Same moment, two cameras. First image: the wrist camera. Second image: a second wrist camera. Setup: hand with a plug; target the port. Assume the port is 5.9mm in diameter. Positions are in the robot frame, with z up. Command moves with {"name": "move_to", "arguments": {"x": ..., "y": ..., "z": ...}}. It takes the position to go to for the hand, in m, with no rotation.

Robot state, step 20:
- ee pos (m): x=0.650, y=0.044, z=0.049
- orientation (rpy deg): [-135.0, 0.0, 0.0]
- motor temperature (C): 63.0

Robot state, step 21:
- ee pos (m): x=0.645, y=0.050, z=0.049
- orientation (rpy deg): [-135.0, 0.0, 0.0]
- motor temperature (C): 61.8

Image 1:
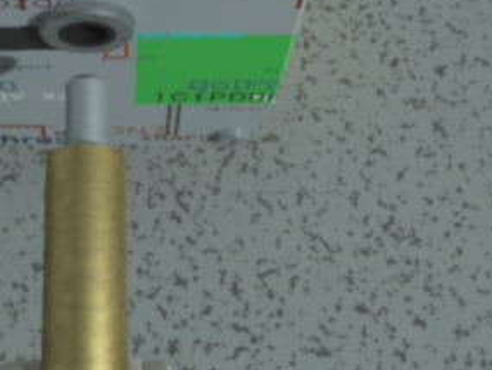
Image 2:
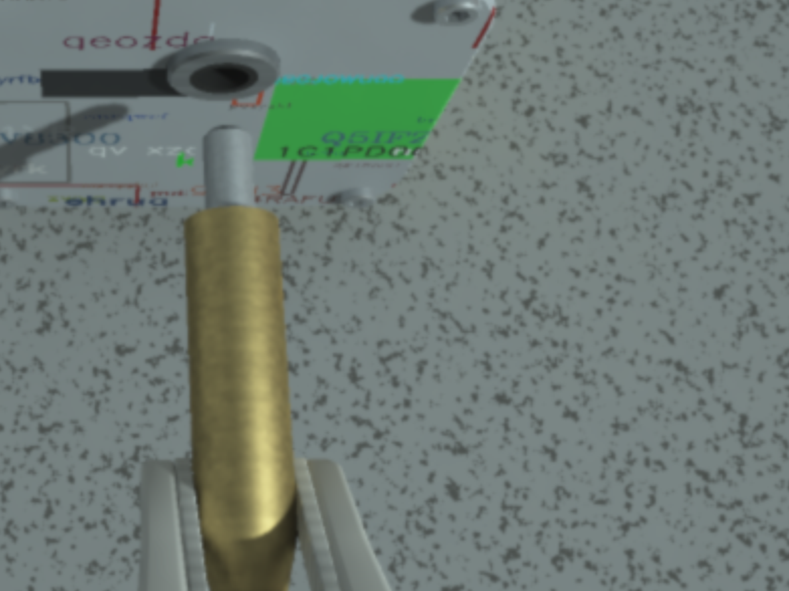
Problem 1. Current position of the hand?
x=0.645, y=0.050, z=0.049
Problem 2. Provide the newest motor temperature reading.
61.8 C
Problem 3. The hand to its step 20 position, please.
{"name": "move_to", "arguments": {"x": 0.650, "y": 0.044, "z": 0.049}}
